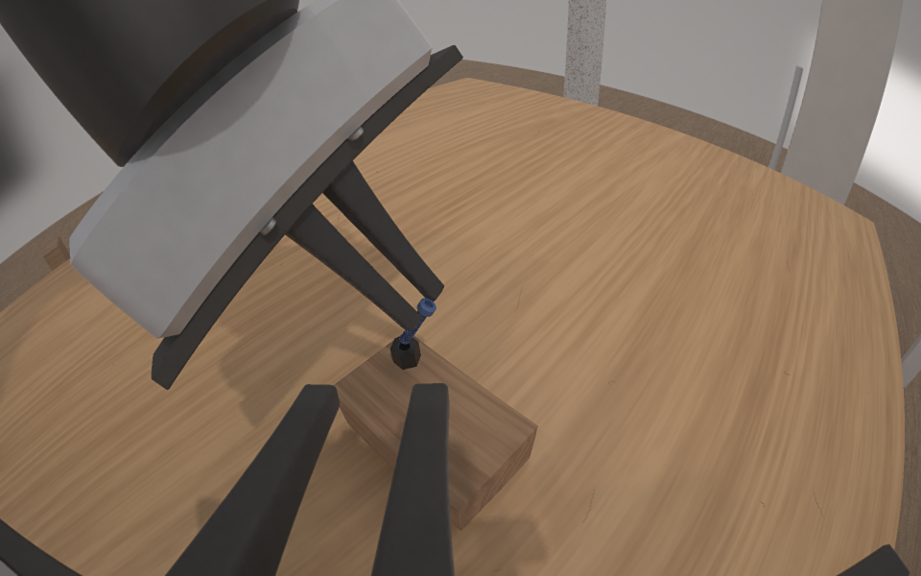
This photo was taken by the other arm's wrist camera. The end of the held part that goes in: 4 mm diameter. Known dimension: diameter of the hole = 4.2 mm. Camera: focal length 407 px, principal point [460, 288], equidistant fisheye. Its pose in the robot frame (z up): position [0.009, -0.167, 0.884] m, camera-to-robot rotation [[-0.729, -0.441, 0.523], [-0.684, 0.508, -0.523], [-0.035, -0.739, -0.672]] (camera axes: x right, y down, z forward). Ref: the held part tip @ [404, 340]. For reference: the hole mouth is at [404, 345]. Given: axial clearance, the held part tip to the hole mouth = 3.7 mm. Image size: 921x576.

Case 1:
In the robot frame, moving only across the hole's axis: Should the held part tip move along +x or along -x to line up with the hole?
+x

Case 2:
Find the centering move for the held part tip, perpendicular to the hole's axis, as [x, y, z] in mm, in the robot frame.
[0.7, 0.0, 0.0]

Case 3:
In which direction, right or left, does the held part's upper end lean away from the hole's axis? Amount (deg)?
Right, 30°

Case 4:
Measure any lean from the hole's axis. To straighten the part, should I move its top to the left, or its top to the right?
Top to the left

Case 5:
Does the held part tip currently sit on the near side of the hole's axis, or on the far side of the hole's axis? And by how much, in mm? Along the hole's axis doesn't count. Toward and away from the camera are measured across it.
Near side, 0.6 mm

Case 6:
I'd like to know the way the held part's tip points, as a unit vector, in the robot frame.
[0.36, 0.37, -0.86]
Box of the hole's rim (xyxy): [398, 341, 409, 349]
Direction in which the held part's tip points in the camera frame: [-0.48, 0.66, 0.57]
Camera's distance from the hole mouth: 15.6 cm
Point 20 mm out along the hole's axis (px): [396, 308]
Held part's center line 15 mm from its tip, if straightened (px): [398, 312]
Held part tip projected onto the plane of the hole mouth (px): [405, 346]
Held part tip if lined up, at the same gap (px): [403, 339]
